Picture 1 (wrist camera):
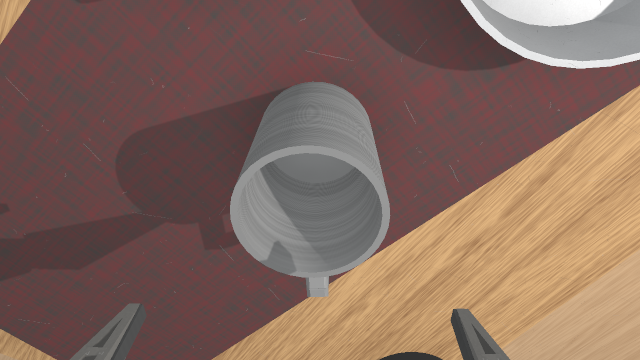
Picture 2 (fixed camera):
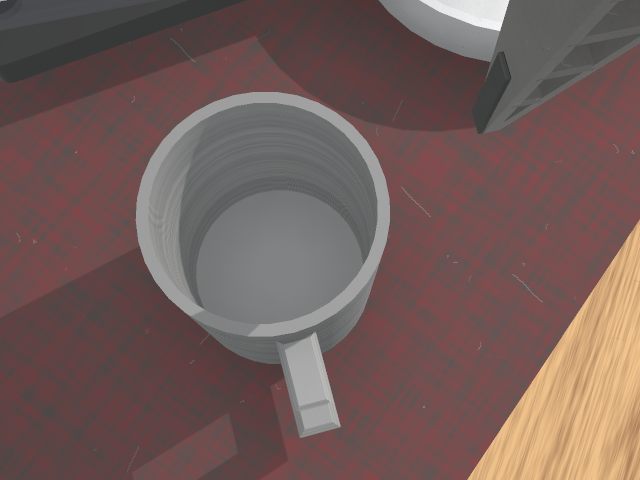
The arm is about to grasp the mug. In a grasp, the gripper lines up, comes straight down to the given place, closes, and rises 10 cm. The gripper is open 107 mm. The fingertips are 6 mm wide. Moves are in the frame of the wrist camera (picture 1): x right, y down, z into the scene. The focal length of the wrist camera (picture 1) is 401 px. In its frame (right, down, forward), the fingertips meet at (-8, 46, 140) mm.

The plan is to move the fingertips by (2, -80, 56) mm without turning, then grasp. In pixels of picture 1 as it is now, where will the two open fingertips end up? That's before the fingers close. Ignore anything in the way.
(198, 109) and (417, 111)

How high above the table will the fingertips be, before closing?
53 mm

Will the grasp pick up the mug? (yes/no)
no

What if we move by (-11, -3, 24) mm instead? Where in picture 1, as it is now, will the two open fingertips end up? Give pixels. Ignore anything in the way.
(143, 284) and (404, 287)

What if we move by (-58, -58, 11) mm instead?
(4, 146) and (287, 148)

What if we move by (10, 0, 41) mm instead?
(207, 280) and (445, 284)

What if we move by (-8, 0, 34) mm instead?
(160, 283) and (406, 286)

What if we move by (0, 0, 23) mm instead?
(170, 291) and (432, 295)

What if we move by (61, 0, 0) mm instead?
(320, 309) and (628, 314)

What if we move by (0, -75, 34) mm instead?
(179, 111) and (425, 113)
